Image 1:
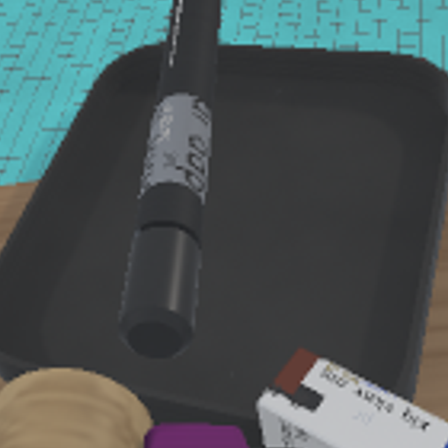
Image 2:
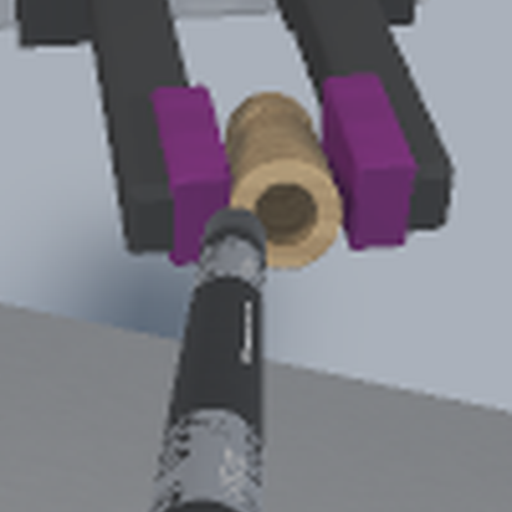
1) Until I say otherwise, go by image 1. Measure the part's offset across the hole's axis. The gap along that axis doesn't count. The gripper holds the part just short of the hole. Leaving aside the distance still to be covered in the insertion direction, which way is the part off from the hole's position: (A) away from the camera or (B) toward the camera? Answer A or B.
B

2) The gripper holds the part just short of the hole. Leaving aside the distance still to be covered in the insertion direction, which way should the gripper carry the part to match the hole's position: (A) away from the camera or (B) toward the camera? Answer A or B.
A

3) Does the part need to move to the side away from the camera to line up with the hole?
Yes

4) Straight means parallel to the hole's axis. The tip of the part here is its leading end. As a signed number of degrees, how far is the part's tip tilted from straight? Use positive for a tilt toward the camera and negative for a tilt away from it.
-3°

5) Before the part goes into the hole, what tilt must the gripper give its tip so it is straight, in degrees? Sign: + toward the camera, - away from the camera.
+3°

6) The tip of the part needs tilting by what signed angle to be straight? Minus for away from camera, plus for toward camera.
+3°

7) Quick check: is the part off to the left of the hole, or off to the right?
It's off to the right.

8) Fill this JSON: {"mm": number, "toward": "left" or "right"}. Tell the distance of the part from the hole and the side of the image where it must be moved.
{"mm": 6.5, "toward": "left"}

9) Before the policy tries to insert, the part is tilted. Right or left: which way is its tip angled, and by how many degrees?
Left, 2 degrees

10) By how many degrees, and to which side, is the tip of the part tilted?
2° to the left
